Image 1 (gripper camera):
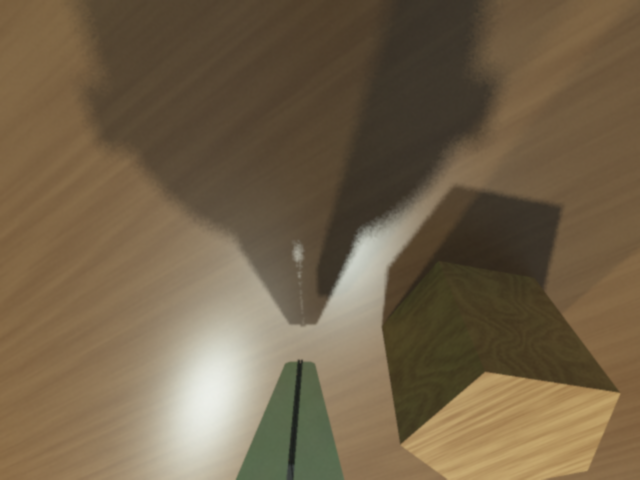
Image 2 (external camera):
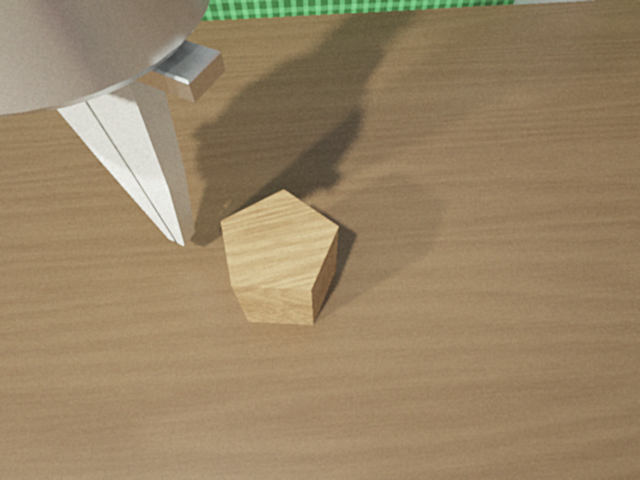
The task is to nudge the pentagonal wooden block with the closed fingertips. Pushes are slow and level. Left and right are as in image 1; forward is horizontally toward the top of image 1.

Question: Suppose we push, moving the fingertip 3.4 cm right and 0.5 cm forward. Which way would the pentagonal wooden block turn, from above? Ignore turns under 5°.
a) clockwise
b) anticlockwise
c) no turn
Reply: c
